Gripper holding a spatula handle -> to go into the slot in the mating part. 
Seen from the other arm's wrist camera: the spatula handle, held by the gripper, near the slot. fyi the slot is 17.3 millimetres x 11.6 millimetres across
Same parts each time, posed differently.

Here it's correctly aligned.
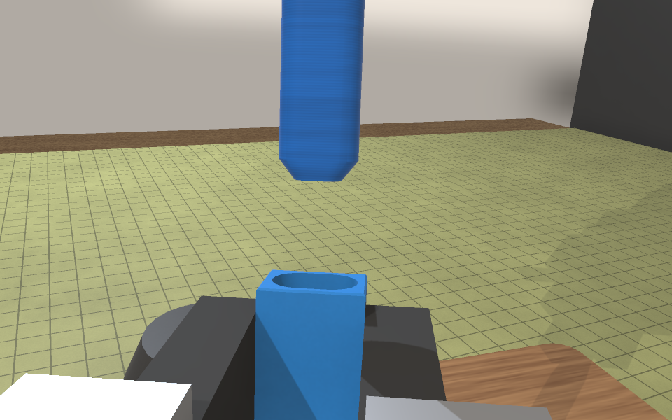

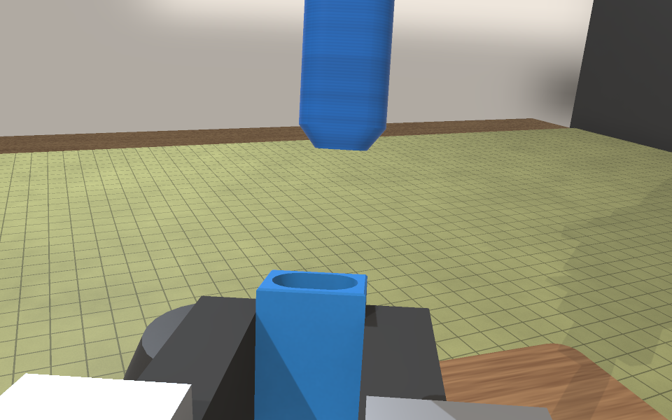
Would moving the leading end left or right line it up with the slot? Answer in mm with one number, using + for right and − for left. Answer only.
-4.1
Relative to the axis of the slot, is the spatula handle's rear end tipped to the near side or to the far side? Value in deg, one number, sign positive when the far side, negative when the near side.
0.7
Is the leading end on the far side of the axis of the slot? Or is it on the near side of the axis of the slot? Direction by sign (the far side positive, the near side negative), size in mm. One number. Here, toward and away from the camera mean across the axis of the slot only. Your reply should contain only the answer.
-9.0
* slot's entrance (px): (315, 280)

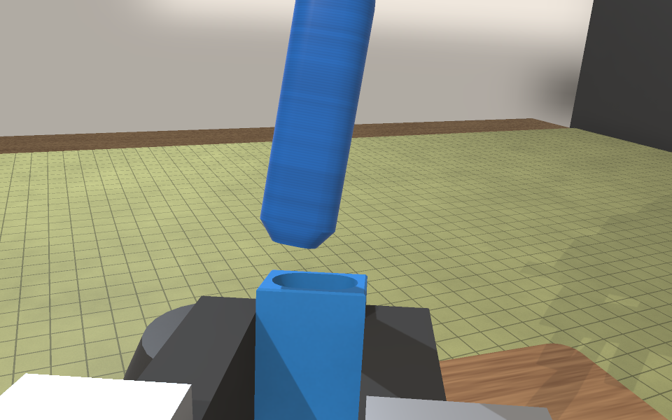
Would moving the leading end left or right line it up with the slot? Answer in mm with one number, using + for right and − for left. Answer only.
4.4
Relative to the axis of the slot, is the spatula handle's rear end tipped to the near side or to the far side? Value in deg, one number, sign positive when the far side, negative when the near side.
1.3
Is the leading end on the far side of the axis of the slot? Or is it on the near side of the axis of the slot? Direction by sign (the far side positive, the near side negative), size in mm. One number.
3.0
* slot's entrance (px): (315, 280)

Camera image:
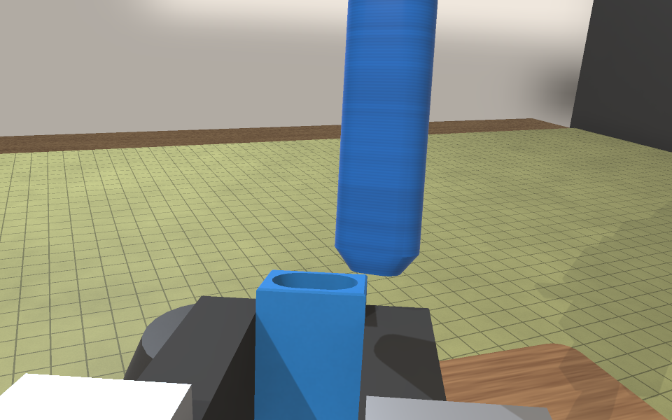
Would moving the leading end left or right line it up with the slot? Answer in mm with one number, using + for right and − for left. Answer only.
-11.4
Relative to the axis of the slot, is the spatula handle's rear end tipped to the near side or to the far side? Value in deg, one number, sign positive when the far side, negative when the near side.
1.3
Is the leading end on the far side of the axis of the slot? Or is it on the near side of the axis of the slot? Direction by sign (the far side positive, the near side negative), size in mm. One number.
-9.9
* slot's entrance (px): (315, 280)

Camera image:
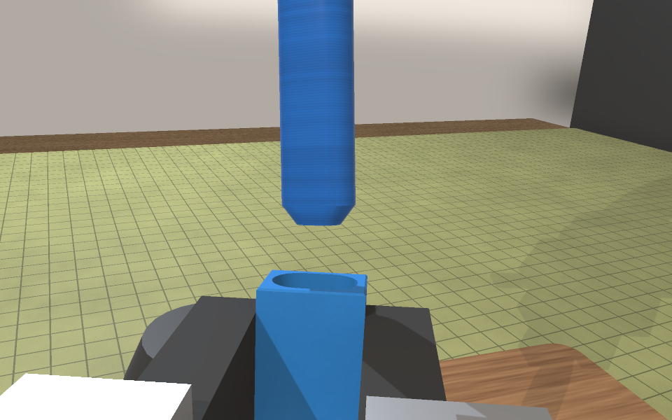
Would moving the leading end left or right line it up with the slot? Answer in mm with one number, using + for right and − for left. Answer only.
-0.4
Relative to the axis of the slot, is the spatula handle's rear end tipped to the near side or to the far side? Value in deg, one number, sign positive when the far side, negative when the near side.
4.4
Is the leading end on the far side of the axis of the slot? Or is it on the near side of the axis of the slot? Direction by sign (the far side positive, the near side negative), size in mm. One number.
3.5
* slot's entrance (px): (315, 280)

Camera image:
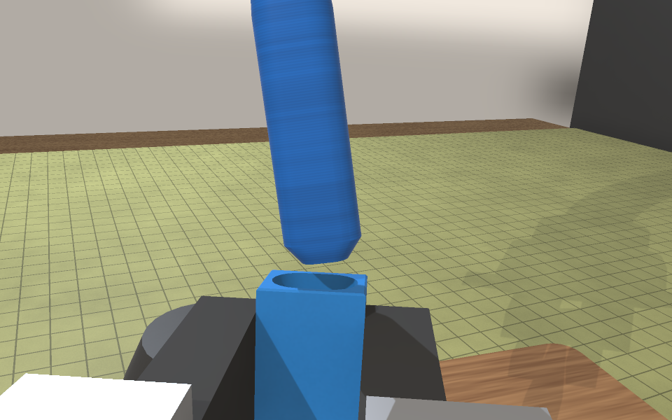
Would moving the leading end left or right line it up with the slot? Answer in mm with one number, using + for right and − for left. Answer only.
-1.9
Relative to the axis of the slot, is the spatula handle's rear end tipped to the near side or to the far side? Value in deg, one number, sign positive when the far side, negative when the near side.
1.0
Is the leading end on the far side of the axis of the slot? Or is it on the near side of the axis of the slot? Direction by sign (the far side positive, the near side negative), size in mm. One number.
-0.1
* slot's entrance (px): (315, 280)

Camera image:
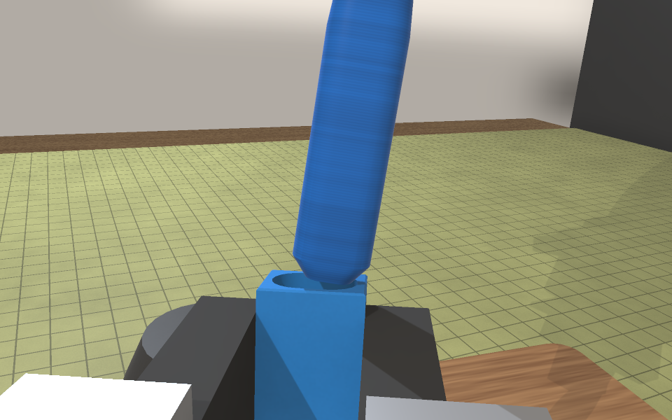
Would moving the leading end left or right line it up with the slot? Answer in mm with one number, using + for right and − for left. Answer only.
-2.6
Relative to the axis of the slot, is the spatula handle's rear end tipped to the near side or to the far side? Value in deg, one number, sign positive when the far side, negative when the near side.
-2.6
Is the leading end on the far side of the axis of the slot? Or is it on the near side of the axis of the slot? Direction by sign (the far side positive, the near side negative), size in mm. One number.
-0.6
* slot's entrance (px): (315, 280)

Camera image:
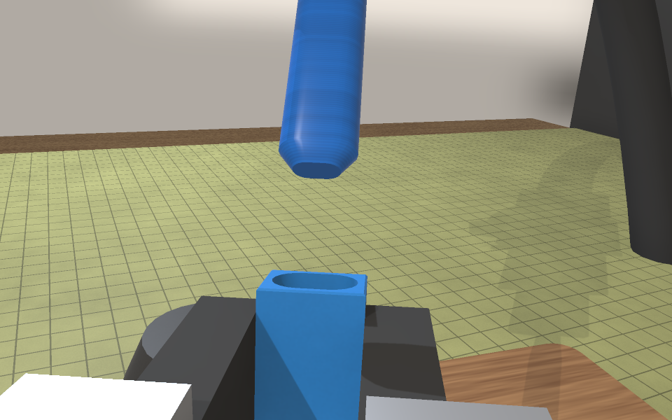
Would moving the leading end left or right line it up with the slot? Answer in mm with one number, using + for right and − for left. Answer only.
0.3
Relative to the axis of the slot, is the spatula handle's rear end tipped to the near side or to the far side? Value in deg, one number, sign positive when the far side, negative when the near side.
34.9
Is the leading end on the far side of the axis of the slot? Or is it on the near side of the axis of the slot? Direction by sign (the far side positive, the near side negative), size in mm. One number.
-2.1
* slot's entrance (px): (315, 280)
